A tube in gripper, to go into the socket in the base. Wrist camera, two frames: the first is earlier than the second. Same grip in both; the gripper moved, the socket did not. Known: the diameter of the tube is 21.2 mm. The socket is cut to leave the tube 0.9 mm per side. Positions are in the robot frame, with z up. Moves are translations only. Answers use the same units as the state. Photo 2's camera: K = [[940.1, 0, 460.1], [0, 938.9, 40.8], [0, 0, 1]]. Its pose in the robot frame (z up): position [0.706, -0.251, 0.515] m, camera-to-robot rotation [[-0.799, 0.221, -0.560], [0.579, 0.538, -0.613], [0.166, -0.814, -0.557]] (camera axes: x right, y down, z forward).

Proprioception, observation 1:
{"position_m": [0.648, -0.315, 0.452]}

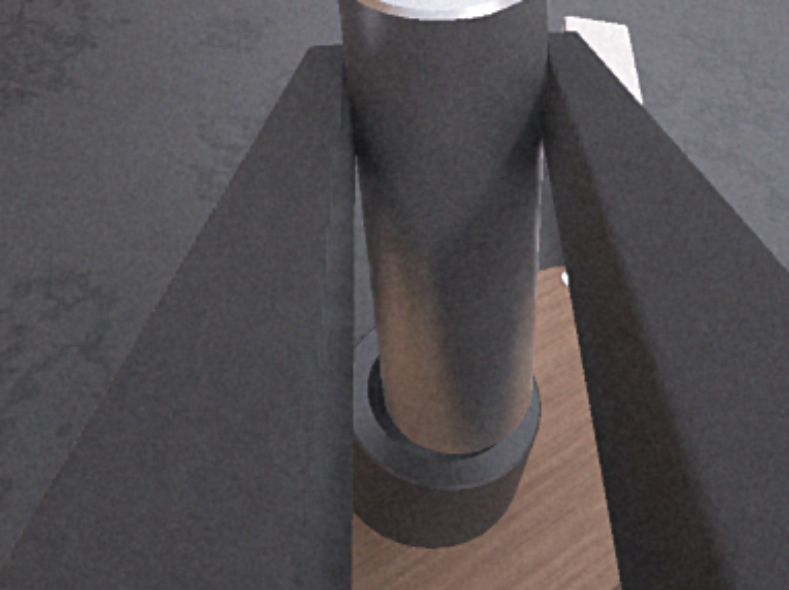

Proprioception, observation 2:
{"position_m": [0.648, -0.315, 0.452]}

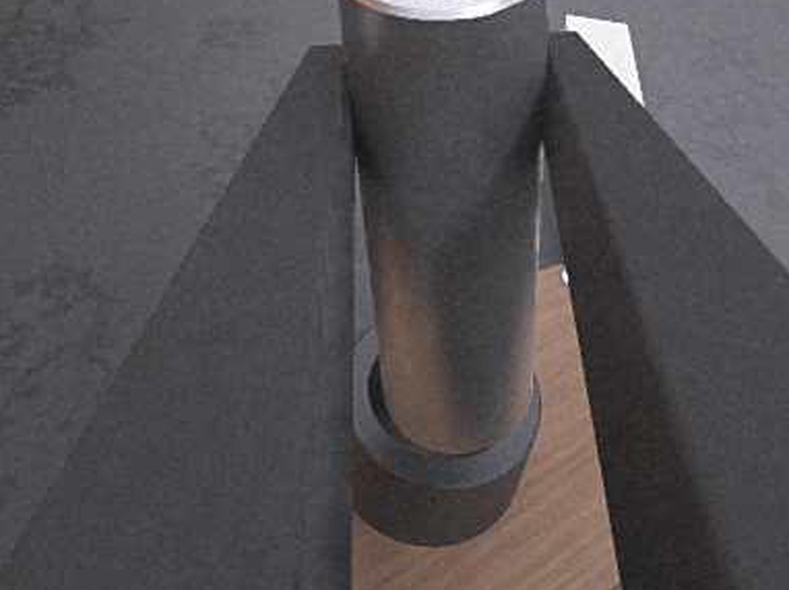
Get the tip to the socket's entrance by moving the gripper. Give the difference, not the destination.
[-0.003, -0.005, -0.010]
